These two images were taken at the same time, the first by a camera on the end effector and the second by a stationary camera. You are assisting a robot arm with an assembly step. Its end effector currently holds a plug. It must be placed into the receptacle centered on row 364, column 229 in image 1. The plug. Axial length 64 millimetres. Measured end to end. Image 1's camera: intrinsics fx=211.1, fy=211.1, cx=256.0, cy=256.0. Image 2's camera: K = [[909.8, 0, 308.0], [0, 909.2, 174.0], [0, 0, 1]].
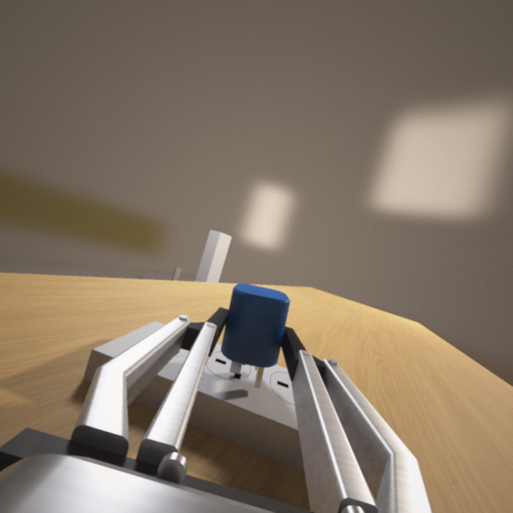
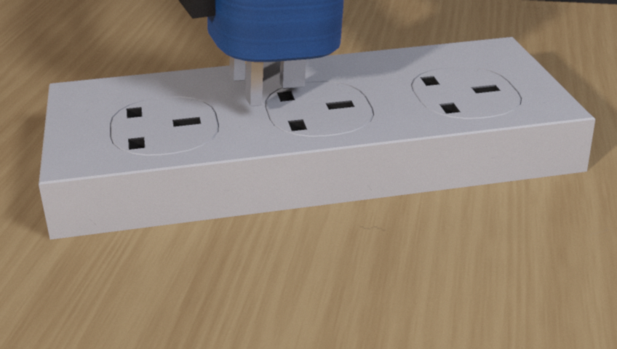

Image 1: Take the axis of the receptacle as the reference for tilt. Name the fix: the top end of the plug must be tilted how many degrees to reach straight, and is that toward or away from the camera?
2 degrees away from the camera
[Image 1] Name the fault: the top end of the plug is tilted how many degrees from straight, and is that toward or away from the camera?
2 degrees toward the camera
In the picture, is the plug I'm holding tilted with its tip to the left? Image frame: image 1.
No
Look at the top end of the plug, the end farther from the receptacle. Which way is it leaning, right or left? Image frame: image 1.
Left
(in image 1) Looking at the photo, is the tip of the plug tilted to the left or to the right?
To the right.
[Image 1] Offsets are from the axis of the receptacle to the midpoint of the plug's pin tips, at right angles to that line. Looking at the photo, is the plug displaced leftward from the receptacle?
No
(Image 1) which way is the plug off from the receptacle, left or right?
right
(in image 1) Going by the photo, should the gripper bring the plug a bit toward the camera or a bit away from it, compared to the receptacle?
A bit away from the camera, 12.6 mm.
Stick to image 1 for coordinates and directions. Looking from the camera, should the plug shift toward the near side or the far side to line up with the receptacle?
Far side
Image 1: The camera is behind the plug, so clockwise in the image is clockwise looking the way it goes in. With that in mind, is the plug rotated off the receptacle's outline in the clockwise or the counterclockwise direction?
It's rotated off in the counterclockwise direction.
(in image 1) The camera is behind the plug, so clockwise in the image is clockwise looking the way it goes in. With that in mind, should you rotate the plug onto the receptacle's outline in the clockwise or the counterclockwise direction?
Rotate it in the clockwise direction.
